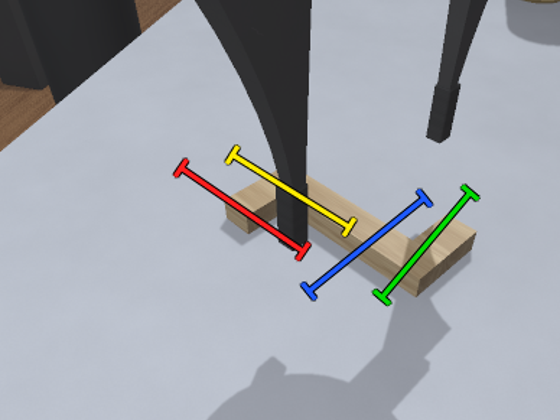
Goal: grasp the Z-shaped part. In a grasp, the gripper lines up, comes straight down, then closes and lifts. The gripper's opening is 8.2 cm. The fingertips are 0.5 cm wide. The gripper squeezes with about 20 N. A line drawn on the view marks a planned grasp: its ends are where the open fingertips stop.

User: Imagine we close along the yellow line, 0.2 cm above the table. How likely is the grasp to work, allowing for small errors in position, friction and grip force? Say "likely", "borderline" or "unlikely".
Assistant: unlikely
